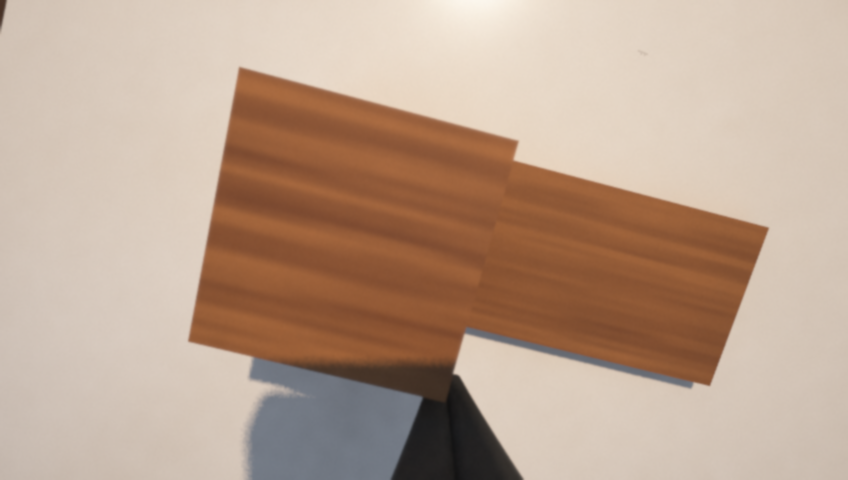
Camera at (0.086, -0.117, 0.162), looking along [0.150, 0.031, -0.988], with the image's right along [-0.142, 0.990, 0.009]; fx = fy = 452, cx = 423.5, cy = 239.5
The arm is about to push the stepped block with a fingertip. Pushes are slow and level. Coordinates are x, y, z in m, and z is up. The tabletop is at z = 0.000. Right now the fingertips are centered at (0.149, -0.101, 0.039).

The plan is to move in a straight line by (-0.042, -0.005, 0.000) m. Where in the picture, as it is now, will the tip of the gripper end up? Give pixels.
(448, 253)

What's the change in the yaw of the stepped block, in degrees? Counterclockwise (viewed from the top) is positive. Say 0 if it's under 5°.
10

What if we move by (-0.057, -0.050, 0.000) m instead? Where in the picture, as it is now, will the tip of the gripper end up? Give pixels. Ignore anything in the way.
(292, 173)

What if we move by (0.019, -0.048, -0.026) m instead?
(296, 391)

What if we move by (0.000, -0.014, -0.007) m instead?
(397, 378)

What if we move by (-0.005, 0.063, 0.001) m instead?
(660, 408)

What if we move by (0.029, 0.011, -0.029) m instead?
(457, 433)

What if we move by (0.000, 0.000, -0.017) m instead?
(441, 369)
